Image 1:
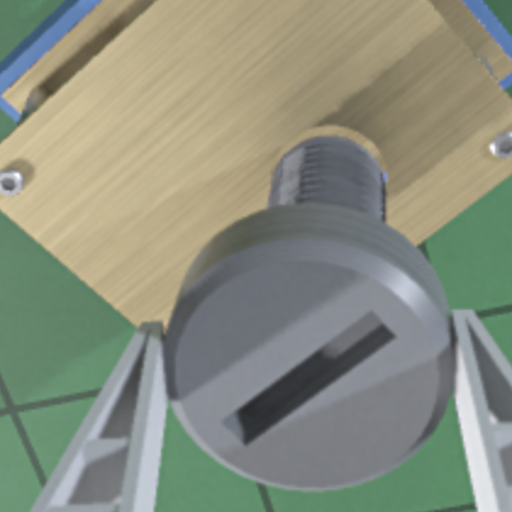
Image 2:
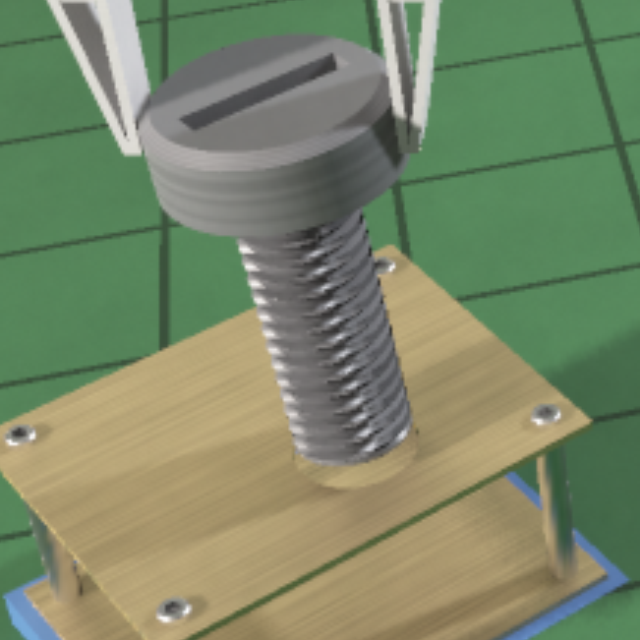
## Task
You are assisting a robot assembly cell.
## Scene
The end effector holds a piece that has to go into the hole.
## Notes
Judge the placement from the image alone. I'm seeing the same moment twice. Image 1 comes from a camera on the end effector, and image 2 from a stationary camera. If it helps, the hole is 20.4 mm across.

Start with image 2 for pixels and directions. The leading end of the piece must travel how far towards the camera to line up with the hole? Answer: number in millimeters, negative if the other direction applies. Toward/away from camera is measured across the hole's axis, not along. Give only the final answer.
+0.1
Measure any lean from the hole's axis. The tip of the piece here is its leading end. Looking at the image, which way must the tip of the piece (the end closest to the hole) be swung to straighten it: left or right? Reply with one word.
left
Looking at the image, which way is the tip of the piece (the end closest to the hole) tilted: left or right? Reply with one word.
right
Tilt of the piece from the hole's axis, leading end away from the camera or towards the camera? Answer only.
Towards
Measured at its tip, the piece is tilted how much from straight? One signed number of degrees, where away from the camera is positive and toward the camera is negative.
-5°
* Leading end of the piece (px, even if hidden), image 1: x=329, y=187
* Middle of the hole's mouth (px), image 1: x=329, y=180
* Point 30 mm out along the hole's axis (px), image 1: x=335, y=266
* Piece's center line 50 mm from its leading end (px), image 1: x=313, y=325
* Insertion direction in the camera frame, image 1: [-0.06, -0.56, 0.82]
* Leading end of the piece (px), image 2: x=354, y=431
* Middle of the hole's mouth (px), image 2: x=356, y=444
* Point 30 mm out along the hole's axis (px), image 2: x=330, y=304
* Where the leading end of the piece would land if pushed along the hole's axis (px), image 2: x=356, y=444
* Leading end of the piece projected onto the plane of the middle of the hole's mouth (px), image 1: x=329, y=179
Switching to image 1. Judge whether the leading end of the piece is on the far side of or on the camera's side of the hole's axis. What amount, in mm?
Camera's side, 0.1 mm
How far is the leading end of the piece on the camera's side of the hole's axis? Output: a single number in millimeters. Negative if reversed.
+0.1
